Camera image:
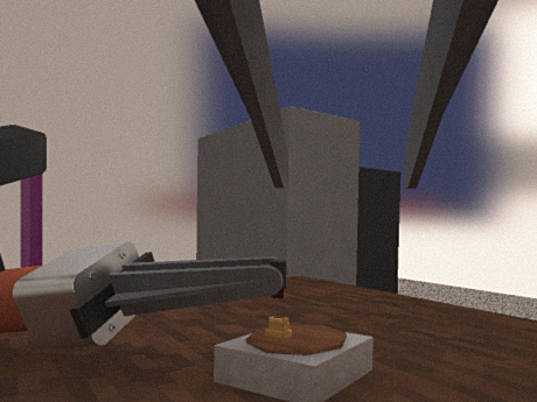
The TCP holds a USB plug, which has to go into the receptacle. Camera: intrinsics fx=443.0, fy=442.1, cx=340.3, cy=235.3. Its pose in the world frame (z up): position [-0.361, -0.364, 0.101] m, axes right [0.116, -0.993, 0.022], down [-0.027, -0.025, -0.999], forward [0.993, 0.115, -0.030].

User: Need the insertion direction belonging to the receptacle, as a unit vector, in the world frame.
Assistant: [0.00, 0.00, -1.00]
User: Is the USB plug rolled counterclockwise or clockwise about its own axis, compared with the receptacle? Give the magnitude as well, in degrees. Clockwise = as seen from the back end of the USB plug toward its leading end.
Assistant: Unclear from this view: somewhere between 19 degrees clockwise and 23 degrees counterclockwise. I'd look again from closer, or from another side.
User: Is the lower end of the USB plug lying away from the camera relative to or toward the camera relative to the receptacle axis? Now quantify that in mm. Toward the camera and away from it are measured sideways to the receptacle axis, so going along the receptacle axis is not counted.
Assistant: Unclear from this view: probably between 8.0 mm toward and 7.0 mm away. A closer look or another angle would help.
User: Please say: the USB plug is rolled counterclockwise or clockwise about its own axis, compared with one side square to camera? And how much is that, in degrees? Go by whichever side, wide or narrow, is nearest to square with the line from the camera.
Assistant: Hard to tell from this view: somewhere between 45 degrees clockwise and 2 degrees clockwise. A closer look or another angle would help.
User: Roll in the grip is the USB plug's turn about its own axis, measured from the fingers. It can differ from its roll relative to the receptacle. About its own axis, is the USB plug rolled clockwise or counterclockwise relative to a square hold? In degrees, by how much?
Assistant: Hard to tell from this view: probably between 24 degrees clockwise and 18 degrees counterclockwise. I'd look again from closer, or from another side.
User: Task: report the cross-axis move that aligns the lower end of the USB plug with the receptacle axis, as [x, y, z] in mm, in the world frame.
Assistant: [-0.7, -1.3, 0.0]
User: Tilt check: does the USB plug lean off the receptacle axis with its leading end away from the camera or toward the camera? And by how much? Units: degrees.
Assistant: away, 6 degrees
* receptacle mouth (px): x=279, y=317
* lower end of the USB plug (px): x=277, y=298
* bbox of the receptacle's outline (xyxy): [273, 316, 284, 318]
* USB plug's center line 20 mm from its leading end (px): x=277, y=267
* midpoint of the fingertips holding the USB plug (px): x=284, y=274
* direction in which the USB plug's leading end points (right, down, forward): [-0.03, 0.99, 0.13]
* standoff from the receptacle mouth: 12.6 mm
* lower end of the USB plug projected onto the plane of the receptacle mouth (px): x=277, y=317
